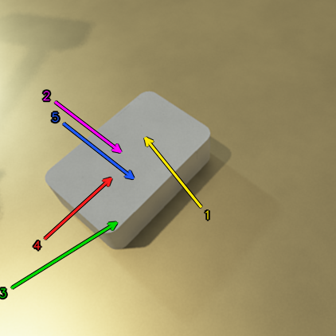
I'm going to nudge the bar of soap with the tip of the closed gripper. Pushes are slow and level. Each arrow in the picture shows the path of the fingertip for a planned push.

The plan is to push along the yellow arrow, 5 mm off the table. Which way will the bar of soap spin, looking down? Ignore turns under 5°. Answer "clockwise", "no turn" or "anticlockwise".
anticlockwise
